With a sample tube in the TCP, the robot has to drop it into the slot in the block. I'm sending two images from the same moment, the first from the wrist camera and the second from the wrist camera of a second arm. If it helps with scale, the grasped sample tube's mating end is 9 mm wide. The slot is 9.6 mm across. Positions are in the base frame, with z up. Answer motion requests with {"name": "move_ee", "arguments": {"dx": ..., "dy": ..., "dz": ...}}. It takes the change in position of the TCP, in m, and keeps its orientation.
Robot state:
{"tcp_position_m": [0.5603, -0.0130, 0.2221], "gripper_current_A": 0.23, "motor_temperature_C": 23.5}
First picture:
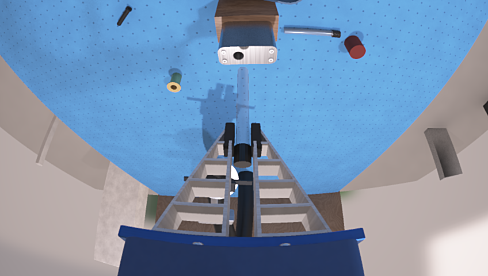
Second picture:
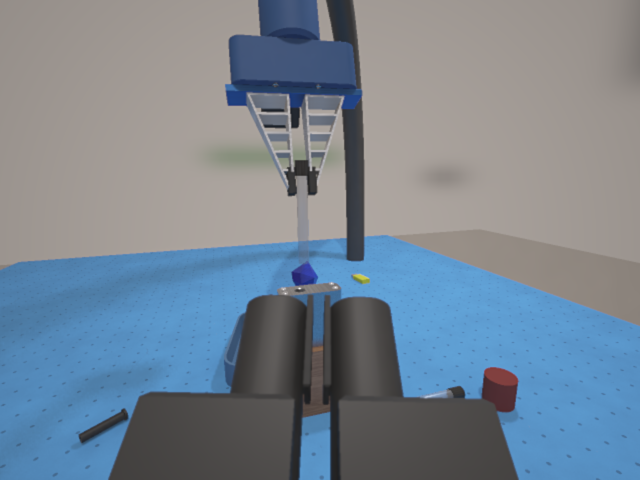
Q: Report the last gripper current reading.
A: 0.23 A

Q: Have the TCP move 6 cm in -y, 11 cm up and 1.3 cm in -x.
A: {"name": "move_ee", "arguments": {"dx": -0.0130, "dy": -0.0600, "dz": 0.1100}}
